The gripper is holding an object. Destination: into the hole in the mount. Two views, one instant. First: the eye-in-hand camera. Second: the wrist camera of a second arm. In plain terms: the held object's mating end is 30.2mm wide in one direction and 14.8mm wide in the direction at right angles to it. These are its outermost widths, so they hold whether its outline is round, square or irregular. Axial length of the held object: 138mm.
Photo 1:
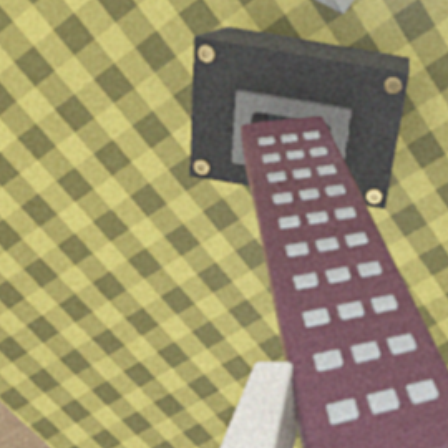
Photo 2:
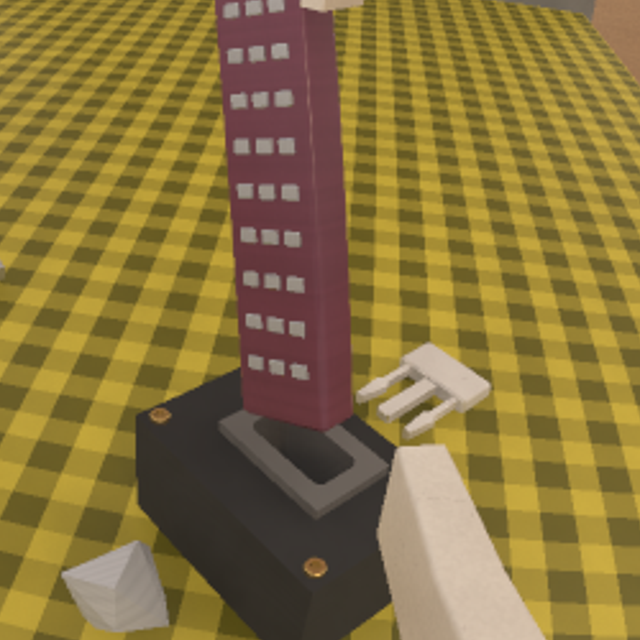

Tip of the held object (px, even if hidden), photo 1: (283, 136)
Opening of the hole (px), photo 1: (289, 137)
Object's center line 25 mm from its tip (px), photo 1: (294, 169)
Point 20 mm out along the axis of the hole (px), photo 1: (278, 152)
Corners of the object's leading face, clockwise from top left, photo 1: (243, 126), (319, 117), (320, 146), (247, 155)
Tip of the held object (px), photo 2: (297, 415)
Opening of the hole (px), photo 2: (303, 443)
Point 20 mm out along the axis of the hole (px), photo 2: (311, 394)
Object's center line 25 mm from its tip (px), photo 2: (293, 332)
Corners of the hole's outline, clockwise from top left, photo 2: (248, 424), (288, 403), (359, 462), (318, 487)
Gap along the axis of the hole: 14.0 mm
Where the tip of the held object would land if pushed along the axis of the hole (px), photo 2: (292, 449)
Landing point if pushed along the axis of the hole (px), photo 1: (291, 126)
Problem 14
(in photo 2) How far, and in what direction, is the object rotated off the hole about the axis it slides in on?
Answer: 9.8 degrees counterclockwise
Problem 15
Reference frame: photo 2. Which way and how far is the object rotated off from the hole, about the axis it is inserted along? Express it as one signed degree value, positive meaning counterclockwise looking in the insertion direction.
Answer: +9.8°
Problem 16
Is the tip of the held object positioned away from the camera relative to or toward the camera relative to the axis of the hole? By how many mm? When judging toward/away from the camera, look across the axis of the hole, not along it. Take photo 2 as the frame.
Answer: Toward, 3.2 mm
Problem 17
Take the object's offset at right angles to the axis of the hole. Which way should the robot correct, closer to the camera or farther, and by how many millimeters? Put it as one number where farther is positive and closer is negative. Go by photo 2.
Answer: +3.2 mm
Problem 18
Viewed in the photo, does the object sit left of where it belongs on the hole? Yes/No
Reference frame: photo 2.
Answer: Yes
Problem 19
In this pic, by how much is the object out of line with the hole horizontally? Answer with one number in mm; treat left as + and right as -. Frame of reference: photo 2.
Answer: +3.0 mm
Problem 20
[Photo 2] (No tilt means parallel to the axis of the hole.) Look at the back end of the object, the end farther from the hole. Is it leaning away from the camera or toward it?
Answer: Away
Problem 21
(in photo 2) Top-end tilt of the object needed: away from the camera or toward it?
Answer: The top end needs tilting 20.4° toward the camera.
